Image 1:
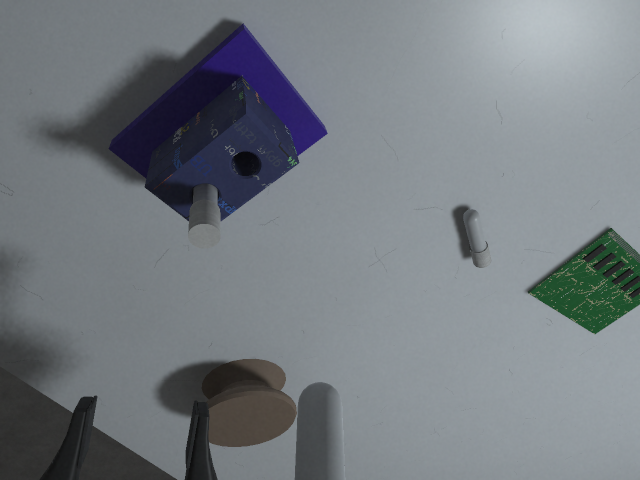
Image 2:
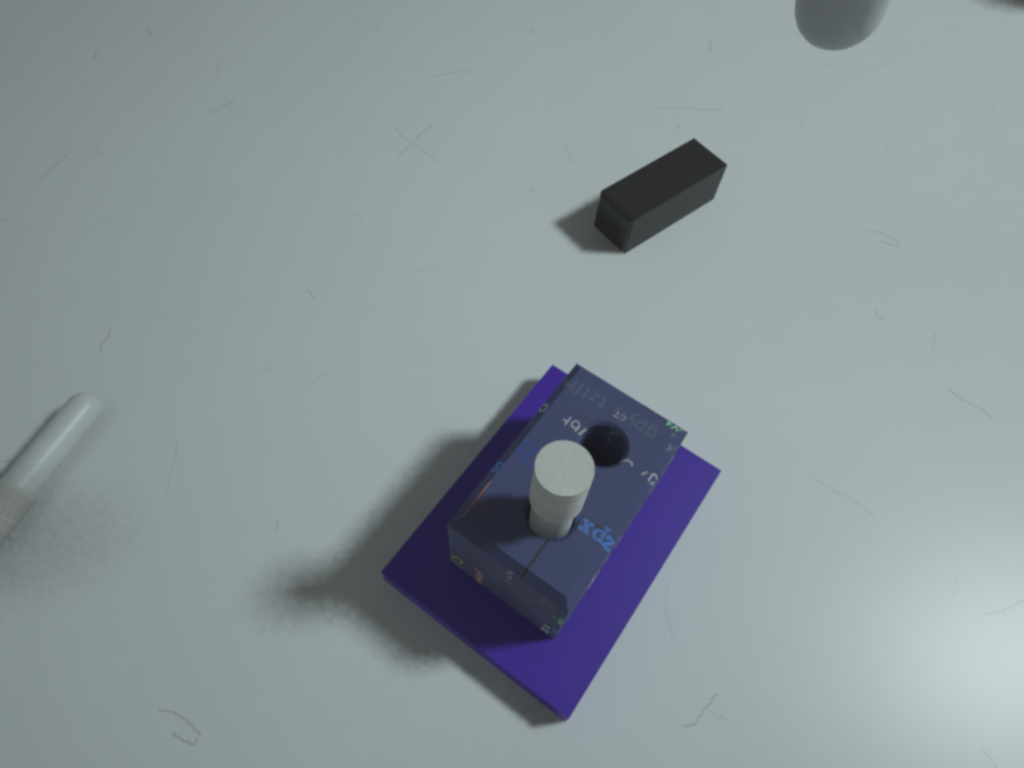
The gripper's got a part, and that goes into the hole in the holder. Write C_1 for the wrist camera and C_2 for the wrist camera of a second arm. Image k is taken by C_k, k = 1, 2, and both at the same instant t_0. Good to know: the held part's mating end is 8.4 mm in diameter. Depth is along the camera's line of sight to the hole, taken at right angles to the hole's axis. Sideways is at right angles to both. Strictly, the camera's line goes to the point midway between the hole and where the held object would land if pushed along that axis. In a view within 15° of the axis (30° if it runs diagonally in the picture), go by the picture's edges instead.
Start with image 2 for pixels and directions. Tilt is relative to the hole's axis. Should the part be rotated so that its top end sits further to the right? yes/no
yes

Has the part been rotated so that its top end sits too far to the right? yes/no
no

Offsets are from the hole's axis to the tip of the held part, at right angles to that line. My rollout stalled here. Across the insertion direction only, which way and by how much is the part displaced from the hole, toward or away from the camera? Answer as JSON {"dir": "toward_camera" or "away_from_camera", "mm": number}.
{"dir": "away_from_camera", "mm": 7}

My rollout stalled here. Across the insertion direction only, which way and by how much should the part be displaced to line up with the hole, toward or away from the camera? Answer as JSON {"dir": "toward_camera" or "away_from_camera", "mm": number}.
{"dir": "toward_camera", "mm": 7}

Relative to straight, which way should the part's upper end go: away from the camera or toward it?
Its upper end should go away from the camera.

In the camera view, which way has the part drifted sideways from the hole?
To the right

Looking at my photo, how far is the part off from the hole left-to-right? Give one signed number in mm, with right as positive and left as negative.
+7 mm

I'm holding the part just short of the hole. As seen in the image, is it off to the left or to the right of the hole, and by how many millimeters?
To the right, 7 mm
